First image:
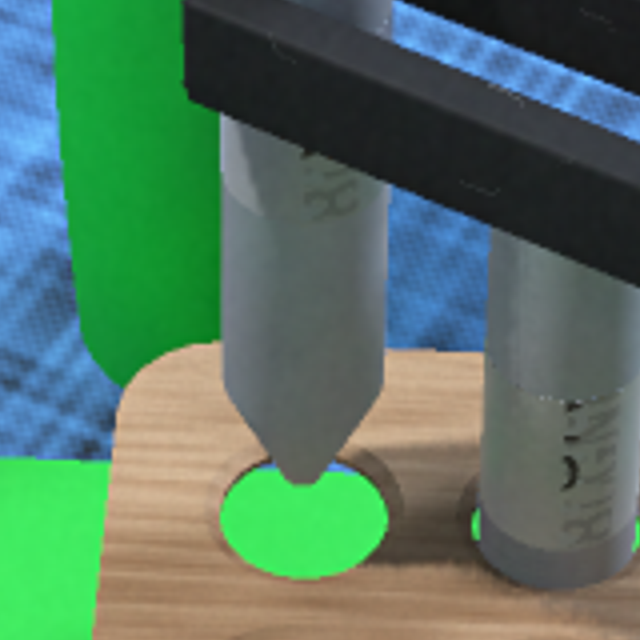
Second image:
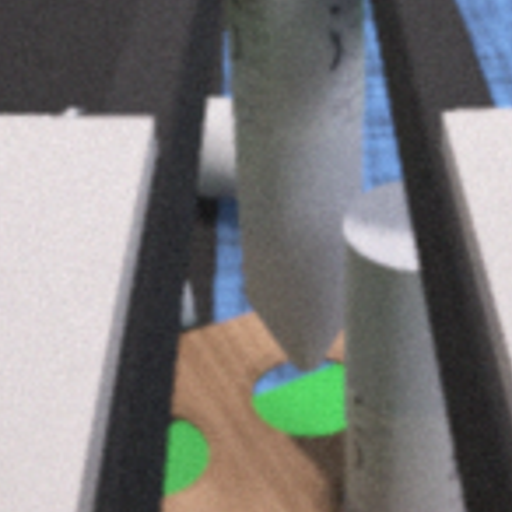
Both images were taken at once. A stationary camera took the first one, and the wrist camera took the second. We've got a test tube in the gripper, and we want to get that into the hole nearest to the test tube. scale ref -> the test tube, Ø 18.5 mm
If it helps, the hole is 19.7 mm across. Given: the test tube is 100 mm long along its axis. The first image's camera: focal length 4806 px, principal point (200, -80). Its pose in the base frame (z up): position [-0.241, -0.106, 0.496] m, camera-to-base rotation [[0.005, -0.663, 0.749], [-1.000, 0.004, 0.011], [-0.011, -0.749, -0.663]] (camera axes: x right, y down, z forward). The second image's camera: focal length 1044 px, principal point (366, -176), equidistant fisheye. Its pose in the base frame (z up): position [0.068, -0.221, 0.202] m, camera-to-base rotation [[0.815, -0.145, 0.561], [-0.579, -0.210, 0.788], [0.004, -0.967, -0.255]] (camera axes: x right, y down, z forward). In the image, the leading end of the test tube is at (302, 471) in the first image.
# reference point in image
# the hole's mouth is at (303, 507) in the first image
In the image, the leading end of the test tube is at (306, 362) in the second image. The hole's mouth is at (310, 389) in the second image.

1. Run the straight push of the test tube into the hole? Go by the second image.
Yes. It's lined up and straight, so slide it straight in.
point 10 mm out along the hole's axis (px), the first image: (304, 449)
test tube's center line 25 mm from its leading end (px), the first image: (303, 323)
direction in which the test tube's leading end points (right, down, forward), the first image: [0.01, 0.75, 0.66]
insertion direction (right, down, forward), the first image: [0.01, 0.75, 0.66]
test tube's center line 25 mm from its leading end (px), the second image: (302, 247)
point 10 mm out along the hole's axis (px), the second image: (308, 347)
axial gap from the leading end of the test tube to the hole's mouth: 6.6 mm
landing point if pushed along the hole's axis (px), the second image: (307, 389)
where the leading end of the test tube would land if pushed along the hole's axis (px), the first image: (302, 509)
